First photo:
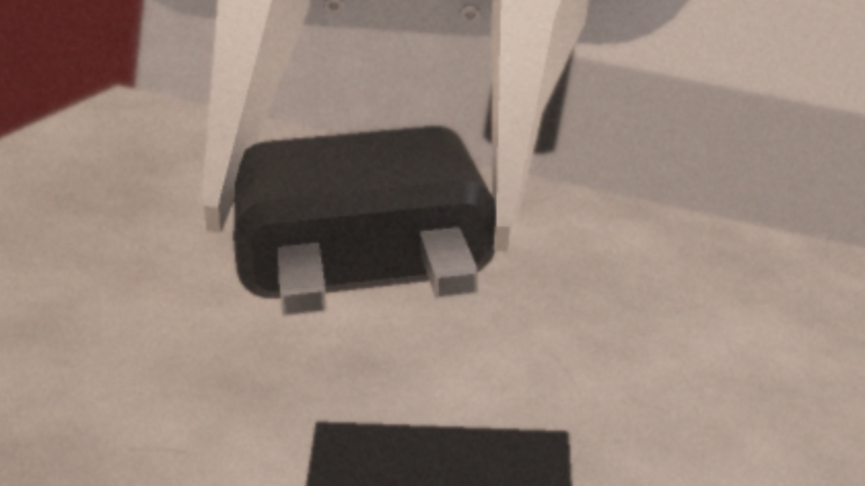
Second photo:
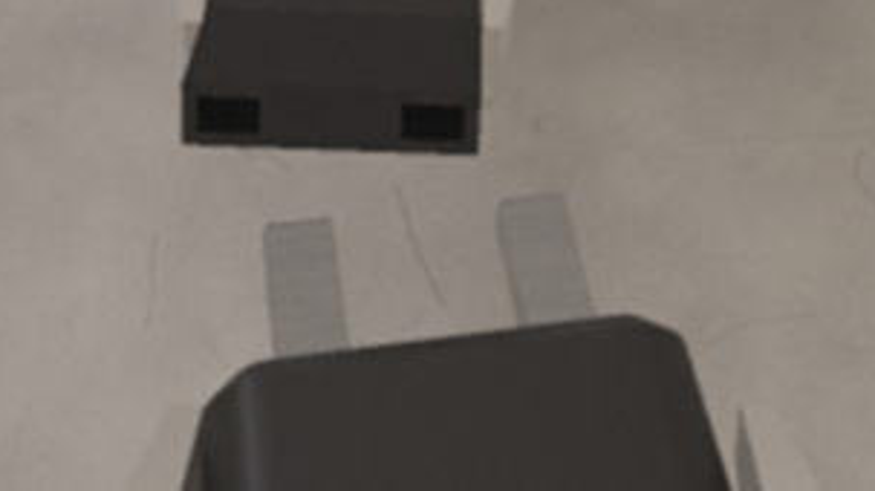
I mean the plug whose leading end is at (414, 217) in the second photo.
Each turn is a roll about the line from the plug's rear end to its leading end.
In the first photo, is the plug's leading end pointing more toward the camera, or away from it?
Toward

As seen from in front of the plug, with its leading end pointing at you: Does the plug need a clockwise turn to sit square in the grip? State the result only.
Yes
